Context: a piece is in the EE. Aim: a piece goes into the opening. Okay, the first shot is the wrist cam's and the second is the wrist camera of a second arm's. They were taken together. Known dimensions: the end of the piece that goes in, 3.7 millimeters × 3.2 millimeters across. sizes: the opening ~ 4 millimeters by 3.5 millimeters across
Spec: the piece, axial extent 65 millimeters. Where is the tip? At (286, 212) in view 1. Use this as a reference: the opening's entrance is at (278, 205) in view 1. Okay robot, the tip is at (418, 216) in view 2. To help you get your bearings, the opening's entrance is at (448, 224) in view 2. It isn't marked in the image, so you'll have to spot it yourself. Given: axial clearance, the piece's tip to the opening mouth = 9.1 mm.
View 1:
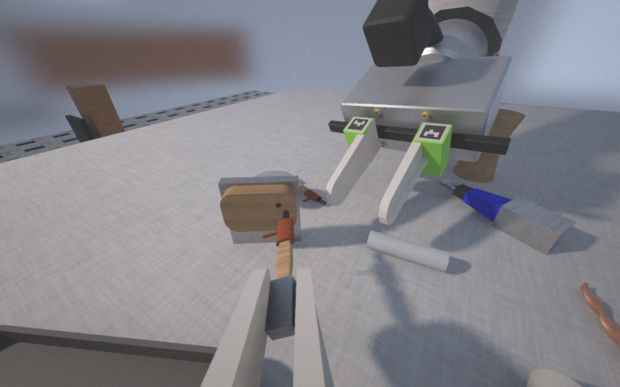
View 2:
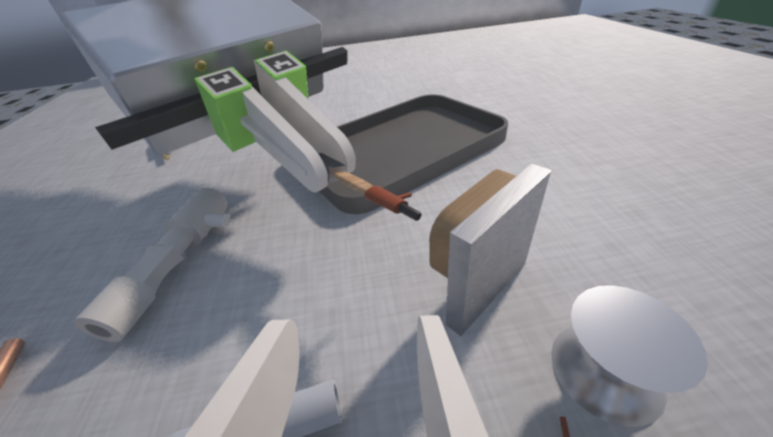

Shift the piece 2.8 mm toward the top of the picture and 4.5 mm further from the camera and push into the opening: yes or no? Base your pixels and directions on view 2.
No. Turn the piece 18° clockwise, as seen from its tail end. Then make that move, and guide it straight in.
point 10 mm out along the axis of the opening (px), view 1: (277, 215)
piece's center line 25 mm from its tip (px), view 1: (285, 244)
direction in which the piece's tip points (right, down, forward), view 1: [-0.06, -0.54, 0.84]
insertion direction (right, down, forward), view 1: [-0.04, -0.54, 0.84]
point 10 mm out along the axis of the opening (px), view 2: (426, 212)
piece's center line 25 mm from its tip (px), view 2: (370, 191)
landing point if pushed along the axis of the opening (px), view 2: (439, 228)
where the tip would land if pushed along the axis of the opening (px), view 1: (286, 203)
